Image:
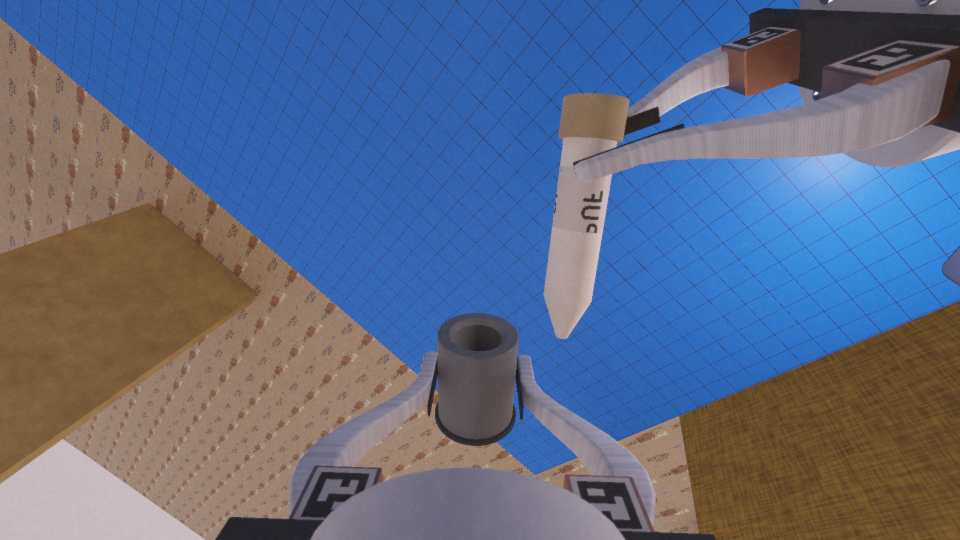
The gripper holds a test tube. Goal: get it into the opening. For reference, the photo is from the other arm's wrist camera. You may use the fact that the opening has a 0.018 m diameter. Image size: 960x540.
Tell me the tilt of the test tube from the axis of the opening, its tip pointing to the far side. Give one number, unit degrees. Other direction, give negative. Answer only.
-11
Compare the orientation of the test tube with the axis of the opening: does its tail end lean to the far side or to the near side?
Far side
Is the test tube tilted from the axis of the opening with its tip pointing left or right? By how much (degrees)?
Left, 1°
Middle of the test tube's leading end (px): (561, 336)
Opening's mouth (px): (478, 333)
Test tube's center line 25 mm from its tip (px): (570, 271)
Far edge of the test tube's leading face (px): (561, 334)
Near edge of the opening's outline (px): (474, 347)
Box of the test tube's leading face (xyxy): [555, 334, 567, 339]
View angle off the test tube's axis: 68°
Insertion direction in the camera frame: [-0.03, 0.91, 0.42]
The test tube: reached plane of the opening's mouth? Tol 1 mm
Yes
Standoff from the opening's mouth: 0.5 mm
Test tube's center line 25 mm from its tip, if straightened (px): (570, 276)
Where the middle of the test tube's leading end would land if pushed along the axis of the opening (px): (561, 337)
